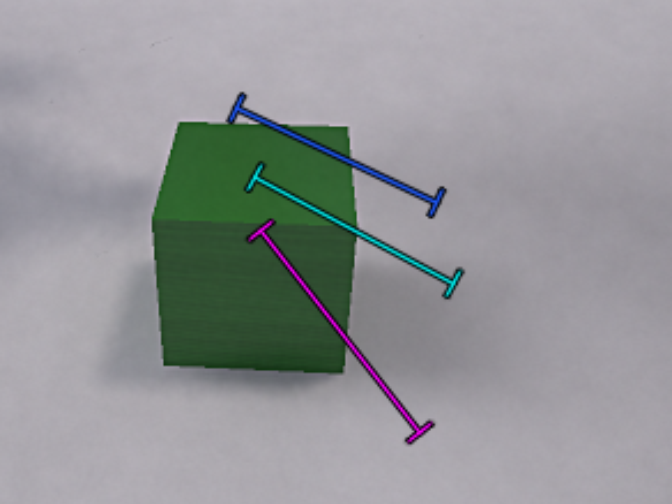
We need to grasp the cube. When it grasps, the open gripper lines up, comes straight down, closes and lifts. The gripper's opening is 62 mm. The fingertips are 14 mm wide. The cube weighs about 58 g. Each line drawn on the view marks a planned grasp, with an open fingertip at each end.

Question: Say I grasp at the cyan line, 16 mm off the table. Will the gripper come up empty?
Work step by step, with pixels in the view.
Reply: Open fingertips: (254, 177) and (453, 283)
Way in: clear.
The fingers overlap it by 24 mm from their tips.
They meet a corner or a slope.
That's too steep for friction to hold.
Answer: Yes
